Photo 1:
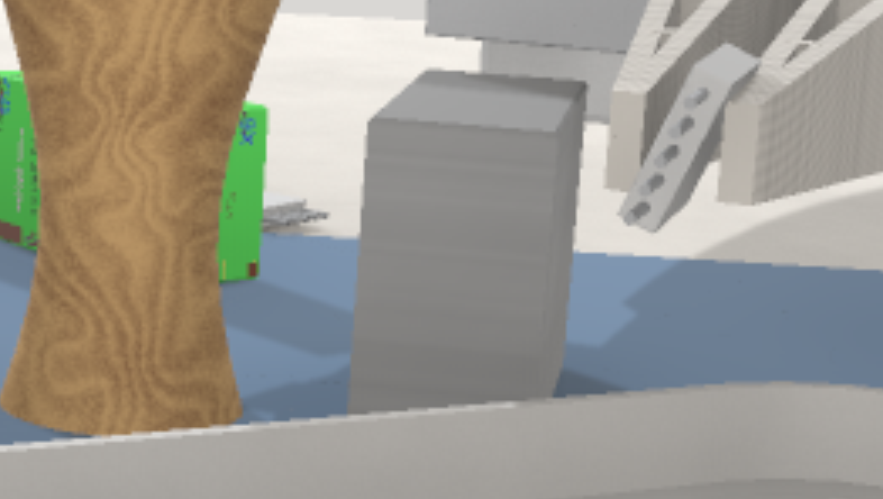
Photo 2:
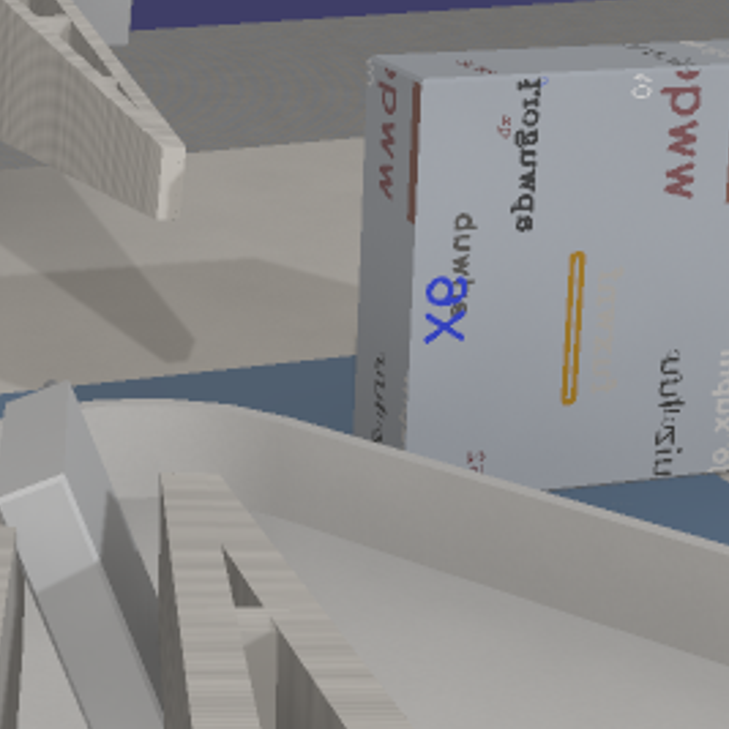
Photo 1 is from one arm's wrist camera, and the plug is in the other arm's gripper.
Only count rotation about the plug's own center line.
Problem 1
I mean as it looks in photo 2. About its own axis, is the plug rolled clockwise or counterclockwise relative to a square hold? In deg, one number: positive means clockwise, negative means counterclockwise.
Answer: -22

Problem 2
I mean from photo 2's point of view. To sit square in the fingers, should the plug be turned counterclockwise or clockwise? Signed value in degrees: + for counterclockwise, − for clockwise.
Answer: -22

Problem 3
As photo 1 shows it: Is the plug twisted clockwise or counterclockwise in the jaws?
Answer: Clockwise

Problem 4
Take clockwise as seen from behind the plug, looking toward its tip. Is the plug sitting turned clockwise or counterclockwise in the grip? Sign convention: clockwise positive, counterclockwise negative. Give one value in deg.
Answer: -22

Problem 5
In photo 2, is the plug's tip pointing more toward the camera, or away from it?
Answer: Away
